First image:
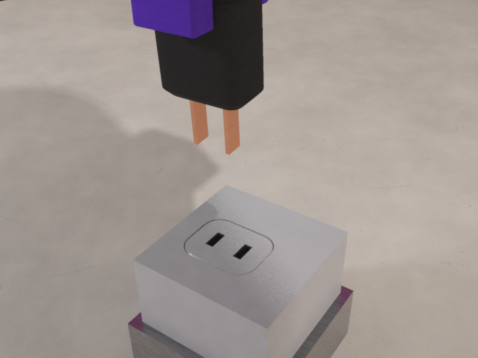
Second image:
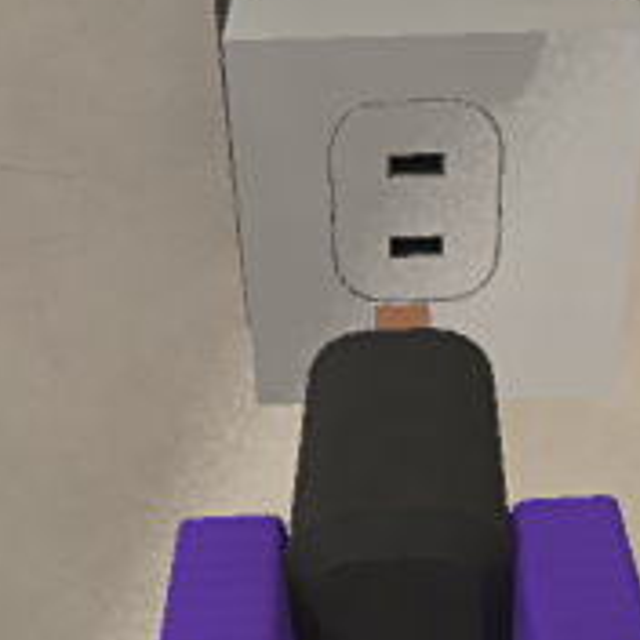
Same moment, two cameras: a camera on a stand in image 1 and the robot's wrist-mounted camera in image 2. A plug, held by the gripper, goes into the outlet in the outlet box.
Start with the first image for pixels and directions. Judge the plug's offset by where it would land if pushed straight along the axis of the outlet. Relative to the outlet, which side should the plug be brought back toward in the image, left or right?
Right

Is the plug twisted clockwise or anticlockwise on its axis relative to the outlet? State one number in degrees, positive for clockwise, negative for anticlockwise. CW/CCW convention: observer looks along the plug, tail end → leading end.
-2

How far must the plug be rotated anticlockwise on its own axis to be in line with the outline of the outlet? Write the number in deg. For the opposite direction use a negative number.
-2

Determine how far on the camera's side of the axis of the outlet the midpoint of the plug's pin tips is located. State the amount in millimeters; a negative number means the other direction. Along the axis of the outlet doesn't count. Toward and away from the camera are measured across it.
+1.9

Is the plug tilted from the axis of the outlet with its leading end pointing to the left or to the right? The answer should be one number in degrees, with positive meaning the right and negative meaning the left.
+2

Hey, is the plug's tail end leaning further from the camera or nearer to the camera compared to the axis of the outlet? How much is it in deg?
1° nearer
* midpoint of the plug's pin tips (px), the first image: [217, 145]
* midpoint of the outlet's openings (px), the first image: [228, 245]
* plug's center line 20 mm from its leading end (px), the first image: [212, 90]
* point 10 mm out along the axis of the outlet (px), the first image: [228, 224]
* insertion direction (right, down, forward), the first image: [0.01, 0.83, 0.56]
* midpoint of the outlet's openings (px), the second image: [416, 206]
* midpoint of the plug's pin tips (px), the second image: [404, 356]
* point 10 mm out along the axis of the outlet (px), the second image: [419, 236]
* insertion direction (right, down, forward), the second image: [-0.02, -0.64, 0.77]
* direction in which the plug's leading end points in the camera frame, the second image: [0.02, -0.63, 0.78]
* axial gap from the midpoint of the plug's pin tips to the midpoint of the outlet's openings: 45.1 mm
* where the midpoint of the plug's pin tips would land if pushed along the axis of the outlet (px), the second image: [393, 198]
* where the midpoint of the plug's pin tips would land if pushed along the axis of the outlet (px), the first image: [220, 249]

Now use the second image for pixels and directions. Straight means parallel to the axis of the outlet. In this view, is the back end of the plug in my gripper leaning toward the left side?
Yes

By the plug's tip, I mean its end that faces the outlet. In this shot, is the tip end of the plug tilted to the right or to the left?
It's tilted to the right.
